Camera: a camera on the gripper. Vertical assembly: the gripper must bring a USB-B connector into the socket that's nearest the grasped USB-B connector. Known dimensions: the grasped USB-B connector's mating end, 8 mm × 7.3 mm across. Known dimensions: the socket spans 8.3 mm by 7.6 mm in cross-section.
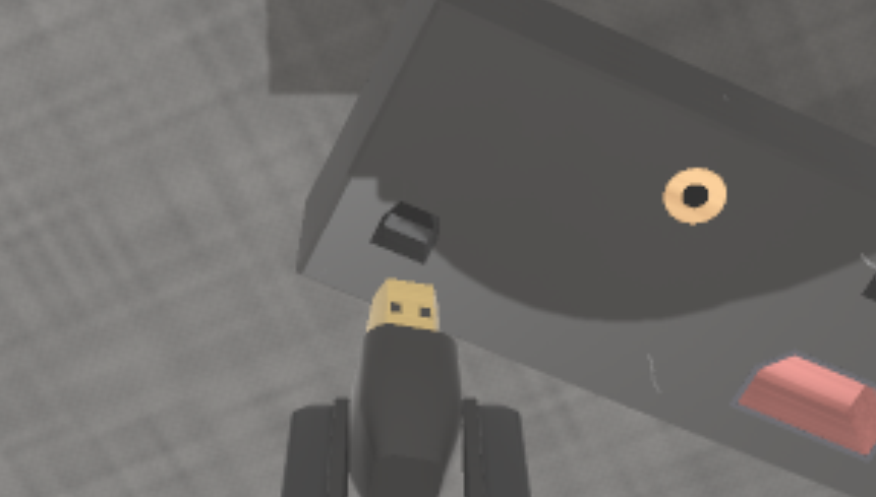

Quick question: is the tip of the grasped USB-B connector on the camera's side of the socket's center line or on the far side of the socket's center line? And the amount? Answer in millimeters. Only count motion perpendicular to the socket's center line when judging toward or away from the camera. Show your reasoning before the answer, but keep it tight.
Tip at [404, 306], socket at [408, 231]
Gap along the axis ≈ 18.4 mm
Pushed straight in, it lands at [404, 222]
Its miss has a component of 9.0 px towards the camera
Scale that way ≈ 6.44 px/mm
Offset = 9.0 / 6.44 = 1.4 mm
So: 1.4 mm to the camera's side
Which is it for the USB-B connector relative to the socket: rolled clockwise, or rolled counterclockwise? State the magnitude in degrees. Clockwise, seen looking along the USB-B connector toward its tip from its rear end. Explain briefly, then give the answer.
Across its tip, its midline runs from [372, 300] to [437, 311]
Matched to the socket, that would run from [374, 294] to [434, 318]
So it's rolled about 14° counterclockwise
So: 14 degrees counterclockwise
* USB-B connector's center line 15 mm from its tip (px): [404, 391]
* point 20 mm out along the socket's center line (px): [408, 324]
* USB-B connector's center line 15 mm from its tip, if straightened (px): [404, 391]
